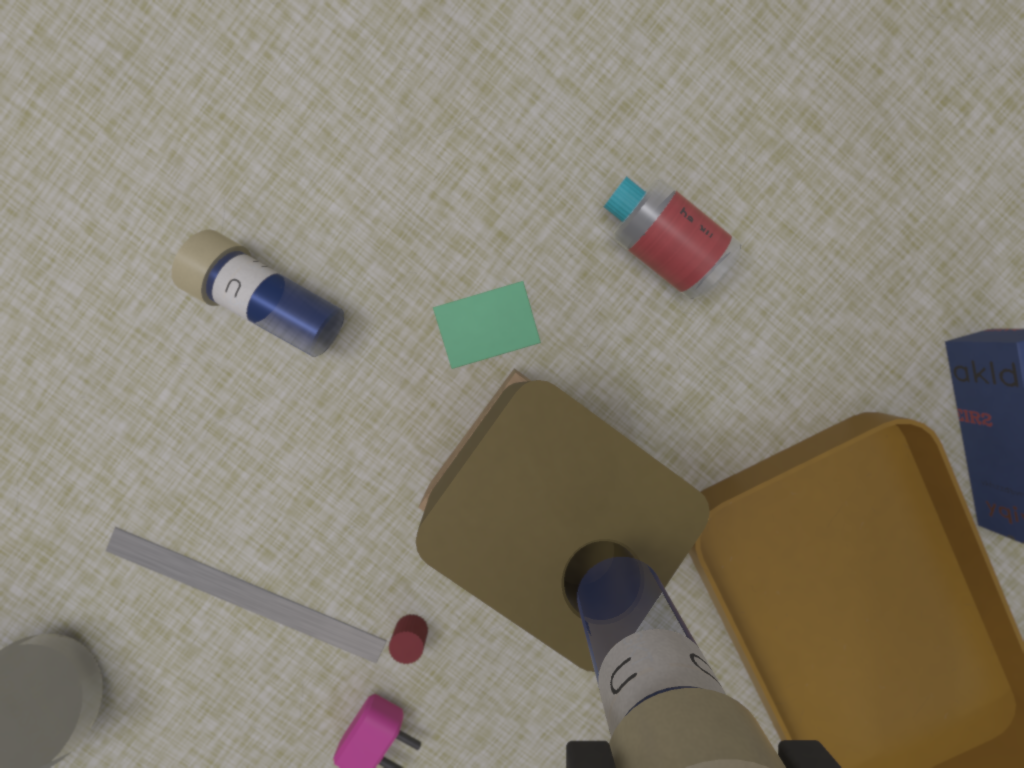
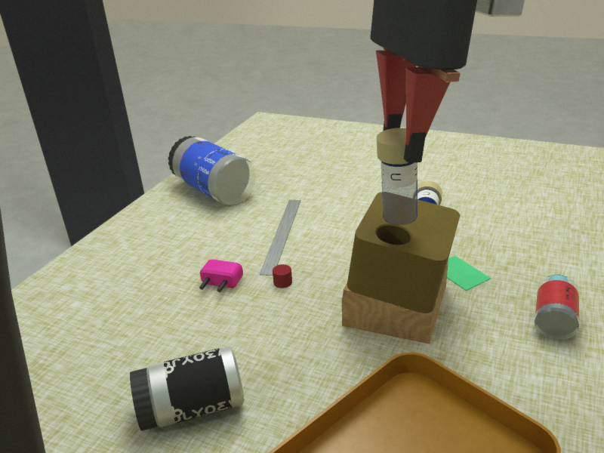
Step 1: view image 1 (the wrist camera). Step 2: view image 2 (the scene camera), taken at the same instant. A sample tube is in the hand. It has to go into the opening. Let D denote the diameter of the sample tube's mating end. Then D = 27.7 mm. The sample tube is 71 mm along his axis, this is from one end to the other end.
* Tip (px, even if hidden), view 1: [619, 594]
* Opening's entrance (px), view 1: [603, 581]
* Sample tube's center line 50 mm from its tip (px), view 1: [675, 733]
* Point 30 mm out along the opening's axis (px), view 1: [633, 623]
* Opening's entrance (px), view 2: [393, 234]
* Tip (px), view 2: [400, 217]
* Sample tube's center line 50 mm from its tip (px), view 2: [399, 161]
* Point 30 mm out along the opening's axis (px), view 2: [399, 203]
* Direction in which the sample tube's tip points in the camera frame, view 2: [0.10, 0.85, 0.52]
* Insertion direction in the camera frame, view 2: [-0.08, 0.83, 0.55]
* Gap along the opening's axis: 16.6 mm
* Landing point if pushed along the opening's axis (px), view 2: [396, 233]
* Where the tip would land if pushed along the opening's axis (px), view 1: [603, 574]
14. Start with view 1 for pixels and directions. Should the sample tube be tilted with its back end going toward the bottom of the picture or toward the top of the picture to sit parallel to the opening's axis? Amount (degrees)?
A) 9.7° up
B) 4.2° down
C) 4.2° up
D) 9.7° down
A
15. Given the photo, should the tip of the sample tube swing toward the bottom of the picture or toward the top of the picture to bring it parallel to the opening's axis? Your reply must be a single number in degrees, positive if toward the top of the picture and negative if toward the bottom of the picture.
-9.7
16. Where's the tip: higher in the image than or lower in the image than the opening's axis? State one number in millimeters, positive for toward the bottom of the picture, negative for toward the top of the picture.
-2.7
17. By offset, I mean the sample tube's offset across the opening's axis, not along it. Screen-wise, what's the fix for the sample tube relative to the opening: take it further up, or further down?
Take it further down on the screen.
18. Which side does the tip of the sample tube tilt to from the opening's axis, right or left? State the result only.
Right
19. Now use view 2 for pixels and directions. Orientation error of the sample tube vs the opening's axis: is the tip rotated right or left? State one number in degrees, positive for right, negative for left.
+10.8
